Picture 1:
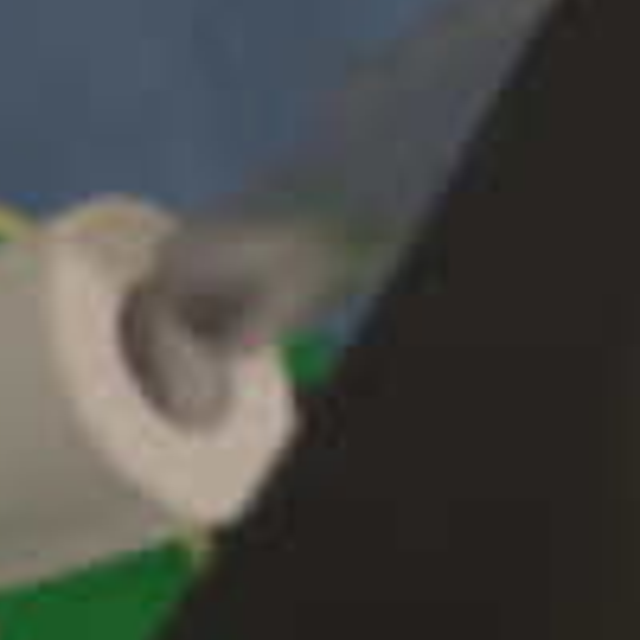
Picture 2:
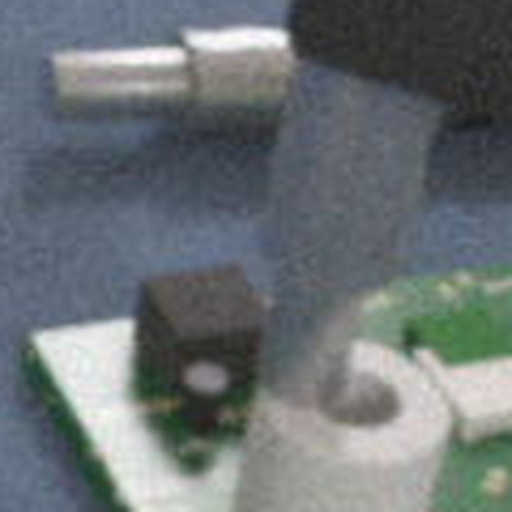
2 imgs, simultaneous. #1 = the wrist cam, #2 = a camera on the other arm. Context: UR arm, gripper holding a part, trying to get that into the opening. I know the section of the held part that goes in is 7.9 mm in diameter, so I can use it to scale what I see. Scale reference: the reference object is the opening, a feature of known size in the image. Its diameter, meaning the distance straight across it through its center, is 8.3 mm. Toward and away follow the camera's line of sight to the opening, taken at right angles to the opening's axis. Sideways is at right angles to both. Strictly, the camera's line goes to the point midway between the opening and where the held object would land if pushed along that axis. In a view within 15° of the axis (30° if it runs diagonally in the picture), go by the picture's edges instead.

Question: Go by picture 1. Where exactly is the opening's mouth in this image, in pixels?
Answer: (176, 354)
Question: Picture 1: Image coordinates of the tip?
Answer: (212, 291)
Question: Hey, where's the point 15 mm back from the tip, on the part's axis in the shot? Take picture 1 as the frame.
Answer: (420, 169)
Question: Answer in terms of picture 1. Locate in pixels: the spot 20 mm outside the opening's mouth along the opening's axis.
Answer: (496, 221)
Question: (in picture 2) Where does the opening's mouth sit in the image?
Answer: (355, 397)
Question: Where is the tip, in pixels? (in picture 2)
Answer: (300, 378)
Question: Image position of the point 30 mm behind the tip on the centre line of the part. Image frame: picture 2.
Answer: (360, 110)
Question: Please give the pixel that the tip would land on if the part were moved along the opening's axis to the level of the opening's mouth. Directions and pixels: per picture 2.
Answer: (299, 382)
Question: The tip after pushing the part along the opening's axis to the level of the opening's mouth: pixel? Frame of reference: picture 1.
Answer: (205, 293)
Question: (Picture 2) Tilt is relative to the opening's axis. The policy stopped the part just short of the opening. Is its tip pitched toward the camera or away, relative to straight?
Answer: Its tip is pitched away from the camera.
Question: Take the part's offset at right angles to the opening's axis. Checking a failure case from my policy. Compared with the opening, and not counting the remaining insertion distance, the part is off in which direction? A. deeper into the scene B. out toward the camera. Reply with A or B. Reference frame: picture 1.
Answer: A
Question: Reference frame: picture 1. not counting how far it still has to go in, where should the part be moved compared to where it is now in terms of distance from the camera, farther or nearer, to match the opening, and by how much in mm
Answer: nearer, 4.4 mm
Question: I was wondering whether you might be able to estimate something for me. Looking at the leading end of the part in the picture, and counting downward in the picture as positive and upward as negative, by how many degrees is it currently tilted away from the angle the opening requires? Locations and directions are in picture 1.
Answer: +5.5°
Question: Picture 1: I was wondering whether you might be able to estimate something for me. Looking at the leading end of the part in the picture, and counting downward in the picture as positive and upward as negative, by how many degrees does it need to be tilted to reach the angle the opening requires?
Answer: -5.5°
